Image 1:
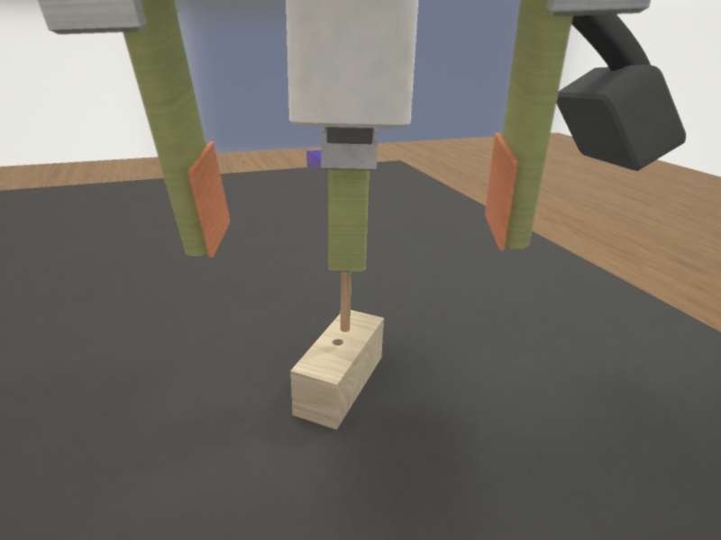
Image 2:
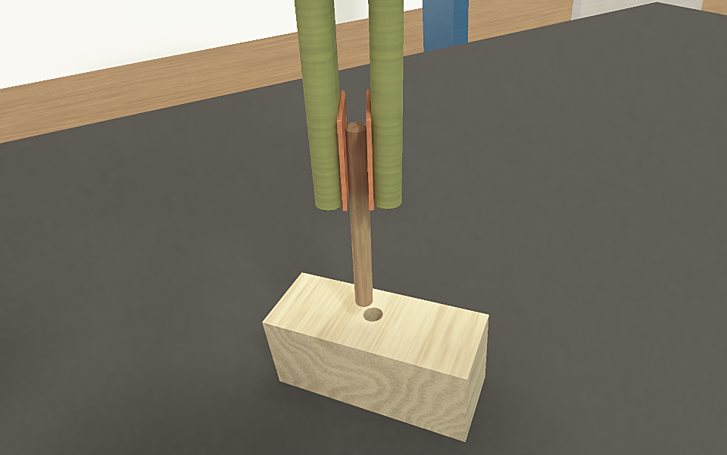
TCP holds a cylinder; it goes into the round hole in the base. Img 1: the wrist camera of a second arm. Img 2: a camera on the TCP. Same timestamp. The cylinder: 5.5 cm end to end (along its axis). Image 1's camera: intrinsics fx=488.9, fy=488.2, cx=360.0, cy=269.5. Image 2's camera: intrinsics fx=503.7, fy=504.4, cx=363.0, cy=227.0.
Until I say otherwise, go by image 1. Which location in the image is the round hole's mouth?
(337, 342)

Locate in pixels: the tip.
(345, 330)

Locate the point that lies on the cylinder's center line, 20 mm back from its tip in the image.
(345, 296)

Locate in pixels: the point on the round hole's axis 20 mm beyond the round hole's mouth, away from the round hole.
(337, 310)

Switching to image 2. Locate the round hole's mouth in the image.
(372, 314)

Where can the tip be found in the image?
(364, 302)

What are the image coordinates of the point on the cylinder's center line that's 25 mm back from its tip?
(360, 232)

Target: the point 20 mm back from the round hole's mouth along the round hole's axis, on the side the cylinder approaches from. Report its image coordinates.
(366, 263)

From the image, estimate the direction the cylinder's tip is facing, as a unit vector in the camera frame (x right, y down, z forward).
[0.03, 0.82, 0.57]

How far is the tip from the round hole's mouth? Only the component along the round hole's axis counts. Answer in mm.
8.7 mm

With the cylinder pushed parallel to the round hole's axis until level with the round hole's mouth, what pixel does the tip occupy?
(366, 323)

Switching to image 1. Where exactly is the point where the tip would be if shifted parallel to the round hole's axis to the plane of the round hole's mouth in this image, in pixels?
(344, 344)

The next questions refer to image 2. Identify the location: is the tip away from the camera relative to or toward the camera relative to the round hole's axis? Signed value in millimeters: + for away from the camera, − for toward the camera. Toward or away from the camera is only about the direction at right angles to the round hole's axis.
-3.7

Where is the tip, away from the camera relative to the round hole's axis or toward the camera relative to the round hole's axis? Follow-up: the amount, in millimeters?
3.7 mm toward

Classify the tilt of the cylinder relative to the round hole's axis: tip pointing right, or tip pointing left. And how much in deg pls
3.7 degrees left

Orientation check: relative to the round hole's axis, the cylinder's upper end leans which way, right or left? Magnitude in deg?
3.7 degrees right

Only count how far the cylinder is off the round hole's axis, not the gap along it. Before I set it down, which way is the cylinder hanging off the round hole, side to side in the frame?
Left
